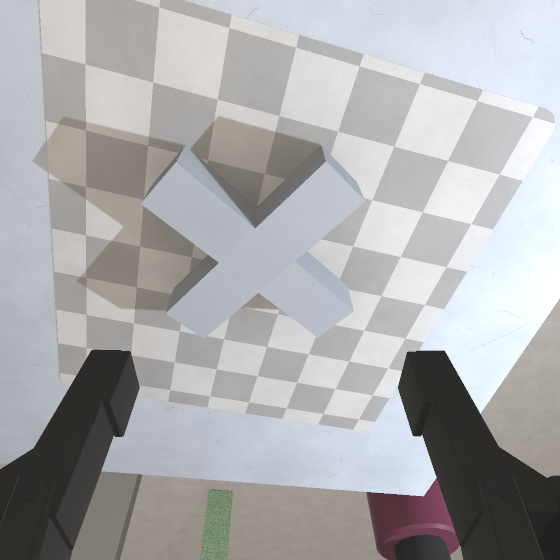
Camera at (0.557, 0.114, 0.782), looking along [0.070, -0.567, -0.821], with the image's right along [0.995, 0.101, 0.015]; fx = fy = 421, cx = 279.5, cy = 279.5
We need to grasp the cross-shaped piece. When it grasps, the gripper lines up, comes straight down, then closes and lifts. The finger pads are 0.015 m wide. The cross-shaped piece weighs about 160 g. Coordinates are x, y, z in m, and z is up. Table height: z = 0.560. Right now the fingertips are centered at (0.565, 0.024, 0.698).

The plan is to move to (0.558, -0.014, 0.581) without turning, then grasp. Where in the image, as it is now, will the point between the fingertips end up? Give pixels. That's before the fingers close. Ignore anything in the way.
(254, 260)

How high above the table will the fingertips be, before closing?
0.021 m

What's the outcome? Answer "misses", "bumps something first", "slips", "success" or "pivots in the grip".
success

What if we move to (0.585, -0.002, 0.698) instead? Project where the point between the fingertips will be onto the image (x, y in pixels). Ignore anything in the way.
(324, 429)

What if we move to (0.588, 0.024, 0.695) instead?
(348, 367)

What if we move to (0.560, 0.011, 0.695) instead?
(252, 391)

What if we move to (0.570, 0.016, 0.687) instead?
(285, 360)

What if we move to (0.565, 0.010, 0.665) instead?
(266, 329)

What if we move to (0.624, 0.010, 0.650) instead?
(411, 314)

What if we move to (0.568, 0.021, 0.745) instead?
(283, 555)

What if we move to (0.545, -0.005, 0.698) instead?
(201, 428)
